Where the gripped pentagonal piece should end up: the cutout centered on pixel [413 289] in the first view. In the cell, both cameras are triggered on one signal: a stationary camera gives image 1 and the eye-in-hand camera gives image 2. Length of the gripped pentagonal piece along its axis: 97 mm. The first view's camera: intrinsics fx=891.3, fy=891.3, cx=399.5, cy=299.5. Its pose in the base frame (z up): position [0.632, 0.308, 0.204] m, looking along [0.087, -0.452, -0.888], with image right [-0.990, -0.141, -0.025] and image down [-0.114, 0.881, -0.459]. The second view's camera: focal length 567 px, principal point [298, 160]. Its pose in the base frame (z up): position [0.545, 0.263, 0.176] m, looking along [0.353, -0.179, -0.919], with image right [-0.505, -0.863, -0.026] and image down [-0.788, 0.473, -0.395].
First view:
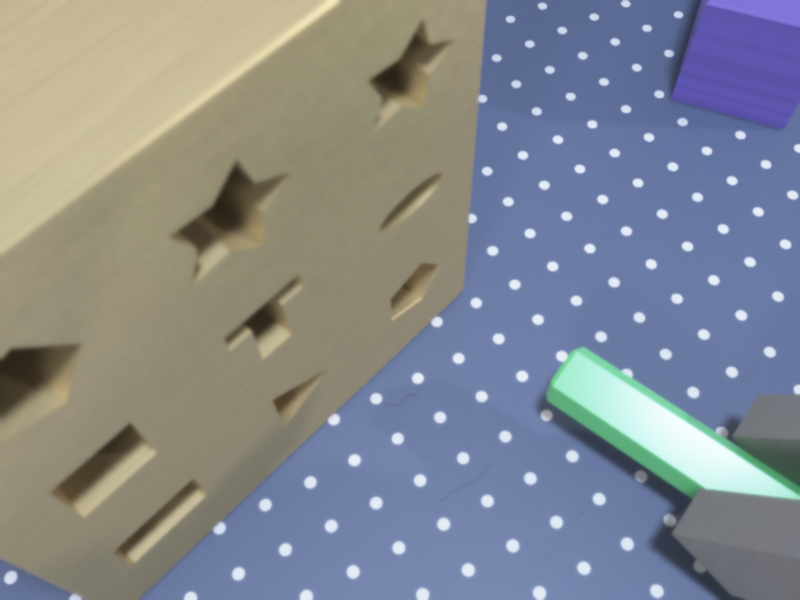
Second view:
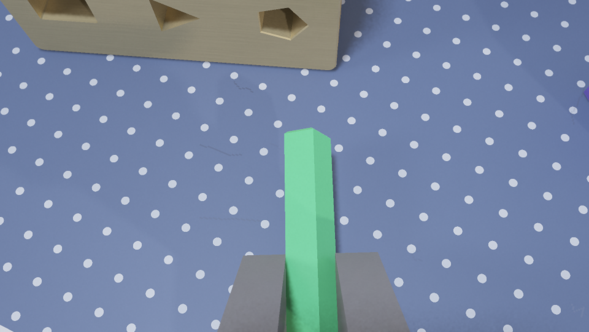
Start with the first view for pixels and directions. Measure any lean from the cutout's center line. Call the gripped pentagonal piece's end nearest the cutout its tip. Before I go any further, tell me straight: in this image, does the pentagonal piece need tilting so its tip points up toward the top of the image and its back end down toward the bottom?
Yes
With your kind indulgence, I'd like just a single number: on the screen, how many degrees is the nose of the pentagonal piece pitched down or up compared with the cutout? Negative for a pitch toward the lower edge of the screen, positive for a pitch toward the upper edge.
-6°
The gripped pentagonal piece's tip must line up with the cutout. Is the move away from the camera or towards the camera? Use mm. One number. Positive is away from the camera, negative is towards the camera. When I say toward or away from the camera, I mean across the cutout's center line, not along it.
-12
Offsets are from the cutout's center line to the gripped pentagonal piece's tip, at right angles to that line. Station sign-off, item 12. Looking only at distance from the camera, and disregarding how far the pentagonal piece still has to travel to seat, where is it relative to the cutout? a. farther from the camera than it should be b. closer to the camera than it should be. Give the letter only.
a
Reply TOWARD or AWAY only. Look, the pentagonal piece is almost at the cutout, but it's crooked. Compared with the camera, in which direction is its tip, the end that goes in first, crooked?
TOWARD
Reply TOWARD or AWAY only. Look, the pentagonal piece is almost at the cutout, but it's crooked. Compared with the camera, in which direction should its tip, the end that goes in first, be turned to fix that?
AWAY
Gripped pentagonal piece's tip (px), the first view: [561, 369]
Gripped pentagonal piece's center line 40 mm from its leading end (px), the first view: [721, 475]
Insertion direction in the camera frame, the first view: [-0.72, -0.61, 0.34]
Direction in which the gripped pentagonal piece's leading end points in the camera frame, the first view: [-0.79, -0.54, 0.29]
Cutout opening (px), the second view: [281, 24]
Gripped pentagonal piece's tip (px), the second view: [305, 136]
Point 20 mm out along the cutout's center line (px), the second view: [273, 77]
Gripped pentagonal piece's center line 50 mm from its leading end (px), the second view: [309, 301]
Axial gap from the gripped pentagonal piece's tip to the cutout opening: 35 mm
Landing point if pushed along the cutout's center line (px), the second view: [315, 41]
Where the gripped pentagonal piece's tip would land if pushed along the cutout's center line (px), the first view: [446, 275]
